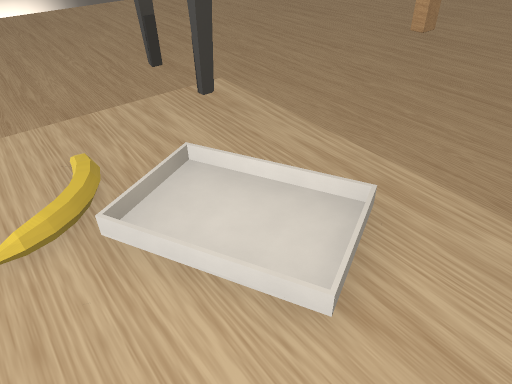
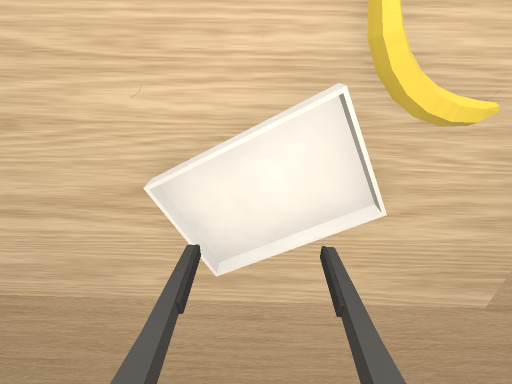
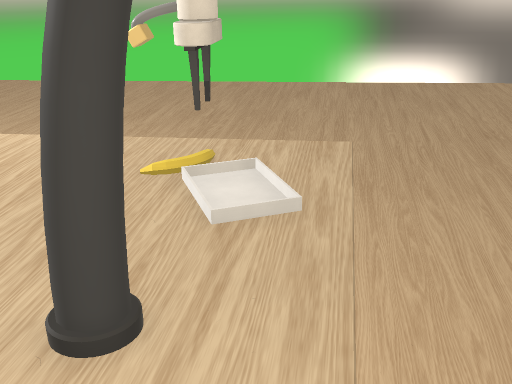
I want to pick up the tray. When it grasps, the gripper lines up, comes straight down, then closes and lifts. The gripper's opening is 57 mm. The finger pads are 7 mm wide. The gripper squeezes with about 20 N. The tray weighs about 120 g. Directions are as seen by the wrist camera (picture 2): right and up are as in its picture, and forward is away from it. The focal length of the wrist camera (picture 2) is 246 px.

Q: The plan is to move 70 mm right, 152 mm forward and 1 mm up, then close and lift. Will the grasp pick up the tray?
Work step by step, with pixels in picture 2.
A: Open fingertips: (295, 216) and (347, 217)
Their height above the table: 6 mm
Way in: a finger hits the tray at (352, 223).
Answer: No.
